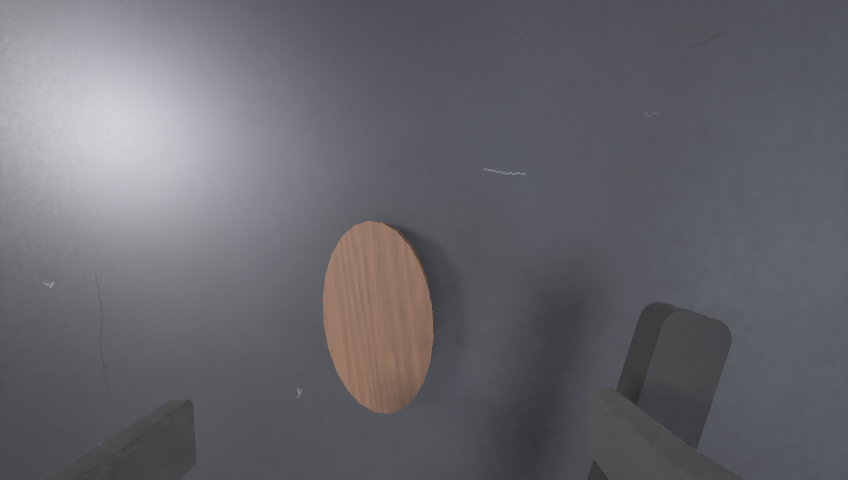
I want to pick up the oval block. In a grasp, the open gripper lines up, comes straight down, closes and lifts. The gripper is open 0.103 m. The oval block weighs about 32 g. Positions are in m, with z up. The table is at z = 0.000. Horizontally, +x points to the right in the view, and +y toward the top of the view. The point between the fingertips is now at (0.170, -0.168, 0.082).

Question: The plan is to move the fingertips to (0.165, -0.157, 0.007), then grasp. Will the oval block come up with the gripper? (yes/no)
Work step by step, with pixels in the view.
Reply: Open fingertips: (276, 322) and (513, 316)
Their height above the table: 0.007 m
Way in: clear.
The fingers overlap it by 0.013 m from their tips.
Width at the pads: 0.043 m
Once gripped, the pads press on it head-on.
Weight: about 32 g
Center of mass: (380, 313), 0.003 m horizontally from the middle of where it's gripped
The pads can hold that.
Answer: yes
